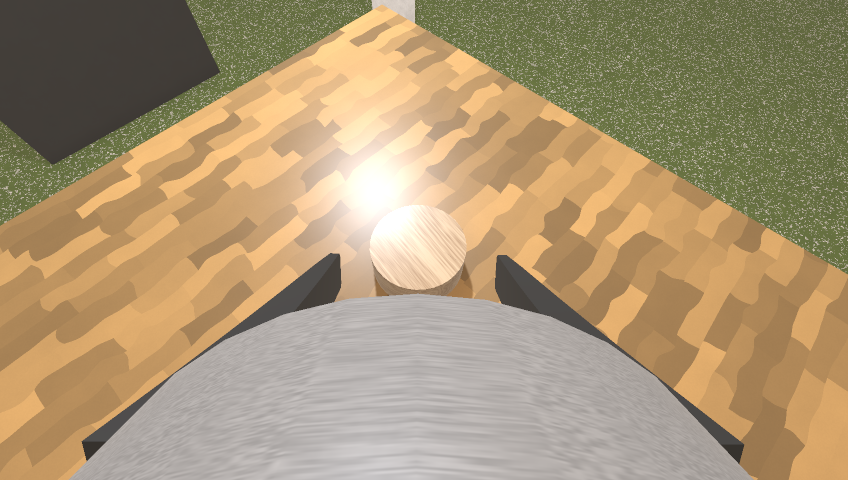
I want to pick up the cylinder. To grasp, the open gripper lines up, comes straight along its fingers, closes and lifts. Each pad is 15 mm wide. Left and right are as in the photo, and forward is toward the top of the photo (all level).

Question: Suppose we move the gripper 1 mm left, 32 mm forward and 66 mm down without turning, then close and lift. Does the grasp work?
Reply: Yes.

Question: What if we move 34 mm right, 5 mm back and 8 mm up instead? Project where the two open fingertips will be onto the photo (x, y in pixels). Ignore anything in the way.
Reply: [423, 272] and [586, 274]

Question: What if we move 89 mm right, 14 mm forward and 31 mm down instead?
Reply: [532, 271] and [659, 273]

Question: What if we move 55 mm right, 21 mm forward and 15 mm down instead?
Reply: [467, 242] and [602, 244]

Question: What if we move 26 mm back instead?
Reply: [333, 332] and [501, 333]
